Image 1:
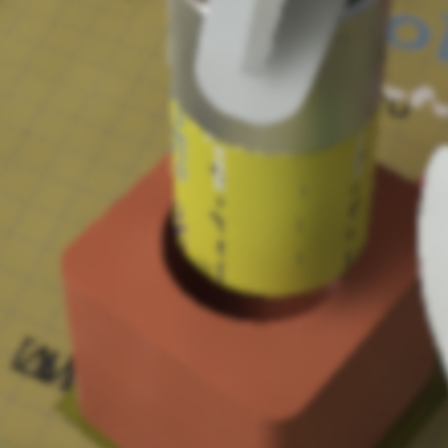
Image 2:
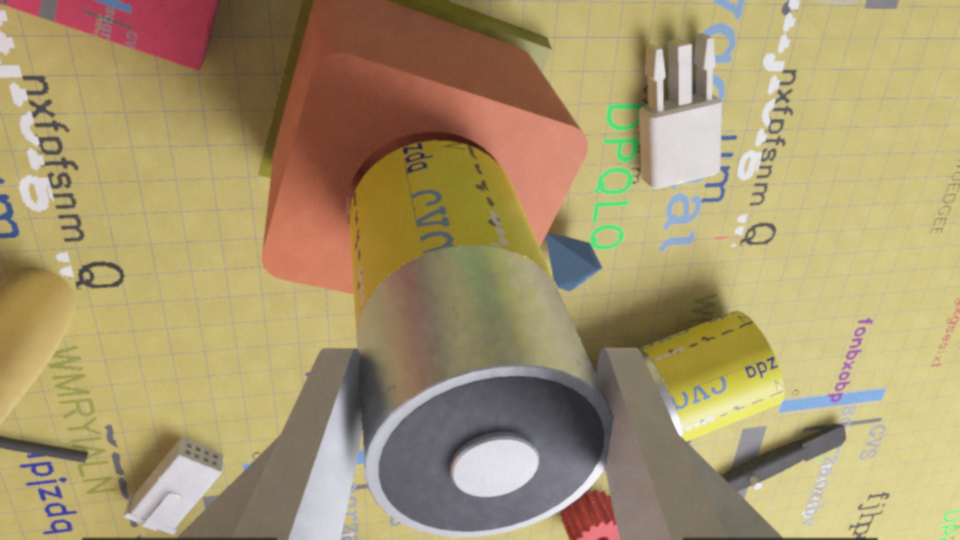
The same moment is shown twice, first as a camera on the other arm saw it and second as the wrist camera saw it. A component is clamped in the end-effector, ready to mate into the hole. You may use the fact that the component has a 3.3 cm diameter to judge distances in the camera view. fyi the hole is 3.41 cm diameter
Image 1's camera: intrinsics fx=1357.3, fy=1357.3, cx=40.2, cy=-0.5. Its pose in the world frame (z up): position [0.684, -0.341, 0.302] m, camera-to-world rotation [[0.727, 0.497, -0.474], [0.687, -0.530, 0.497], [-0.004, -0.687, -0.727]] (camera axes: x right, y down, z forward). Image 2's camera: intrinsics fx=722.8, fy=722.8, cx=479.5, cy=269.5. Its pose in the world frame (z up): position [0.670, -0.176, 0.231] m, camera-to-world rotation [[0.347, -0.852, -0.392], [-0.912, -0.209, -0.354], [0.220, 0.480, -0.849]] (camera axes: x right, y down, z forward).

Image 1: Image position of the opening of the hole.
[255, 242]
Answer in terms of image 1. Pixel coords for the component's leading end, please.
[270, 217]
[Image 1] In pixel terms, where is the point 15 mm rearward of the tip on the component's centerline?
[272, 161]
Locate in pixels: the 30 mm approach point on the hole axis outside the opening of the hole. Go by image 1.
[257, 129]
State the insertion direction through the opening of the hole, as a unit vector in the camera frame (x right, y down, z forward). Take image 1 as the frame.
[0.09, 0.74, 0.67]
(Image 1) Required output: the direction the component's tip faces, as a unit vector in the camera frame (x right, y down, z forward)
[0.09, 0.74, 0.67]
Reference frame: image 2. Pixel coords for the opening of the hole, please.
[429, 207]
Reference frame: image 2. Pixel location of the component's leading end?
[434, 216]
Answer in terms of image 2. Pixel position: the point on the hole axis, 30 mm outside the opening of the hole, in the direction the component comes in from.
[450, 294]
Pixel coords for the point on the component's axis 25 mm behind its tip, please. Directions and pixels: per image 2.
[452, 293]
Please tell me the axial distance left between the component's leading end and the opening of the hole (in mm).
8.1 mm
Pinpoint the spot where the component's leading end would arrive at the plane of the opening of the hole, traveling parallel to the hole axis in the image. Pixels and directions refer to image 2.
[429, 196]
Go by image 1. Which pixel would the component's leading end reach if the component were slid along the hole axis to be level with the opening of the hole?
[269, 246]
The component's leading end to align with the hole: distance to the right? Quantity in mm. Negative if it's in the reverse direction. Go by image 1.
-2.6
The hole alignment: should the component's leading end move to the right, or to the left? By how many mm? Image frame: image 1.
left, 2.6 mm
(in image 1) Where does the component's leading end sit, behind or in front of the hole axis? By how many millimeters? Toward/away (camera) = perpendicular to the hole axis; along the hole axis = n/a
in front, 0.7 mm
